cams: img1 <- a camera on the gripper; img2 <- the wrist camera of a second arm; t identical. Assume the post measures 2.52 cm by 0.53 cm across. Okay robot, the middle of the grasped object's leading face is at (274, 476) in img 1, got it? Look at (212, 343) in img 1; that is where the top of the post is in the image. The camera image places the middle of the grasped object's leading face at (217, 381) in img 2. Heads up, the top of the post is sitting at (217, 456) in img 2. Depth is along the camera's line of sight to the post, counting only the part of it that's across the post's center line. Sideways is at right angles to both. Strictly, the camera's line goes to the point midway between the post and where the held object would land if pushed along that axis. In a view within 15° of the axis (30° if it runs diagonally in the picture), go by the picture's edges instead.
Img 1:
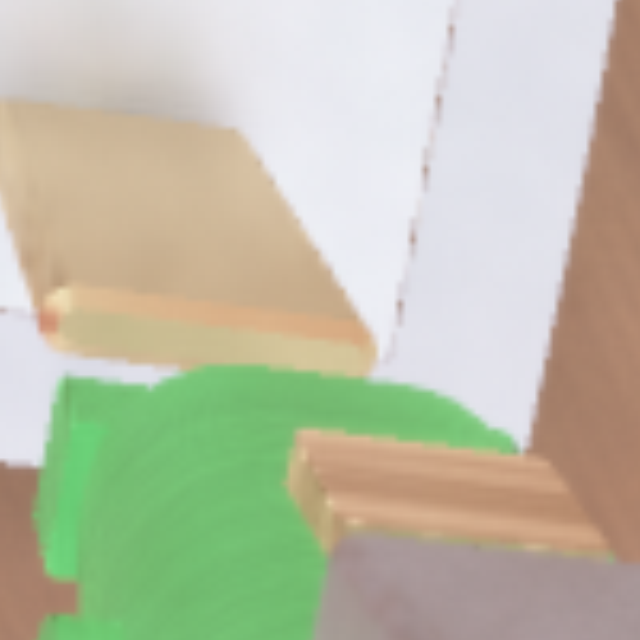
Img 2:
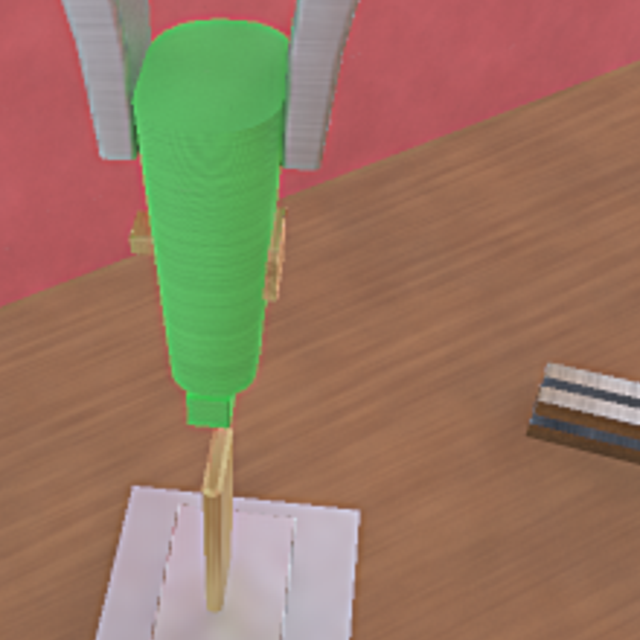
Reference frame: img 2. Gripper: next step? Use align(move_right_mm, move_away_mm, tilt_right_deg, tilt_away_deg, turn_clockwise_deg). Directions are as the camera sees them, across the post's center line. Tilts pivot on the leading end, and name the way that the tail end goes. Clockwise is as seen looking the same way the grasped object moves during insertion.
align(-0.2, -0.2, 0, 0, 0)
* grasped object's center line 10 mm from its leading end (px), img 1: (299, 532)
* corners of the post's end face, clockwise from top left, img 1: (63, 306), (364, 345), (357, 379), (57, 341)
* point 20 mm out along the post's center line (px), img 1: (255, 433)
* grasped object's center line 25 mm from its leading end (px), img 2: (216, 305)
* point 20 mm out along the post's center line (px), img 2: (217, 406)
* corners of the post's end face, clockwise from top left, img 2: (218, 424), (228, 425), (216, 489), (206, 488)
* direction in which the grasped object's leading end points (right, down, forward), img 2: [0.06, 0.60, 0.80]
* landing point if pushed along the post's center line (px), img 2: (218, 455)
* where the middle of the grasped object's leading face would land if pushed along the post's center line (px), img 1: (210, 341)
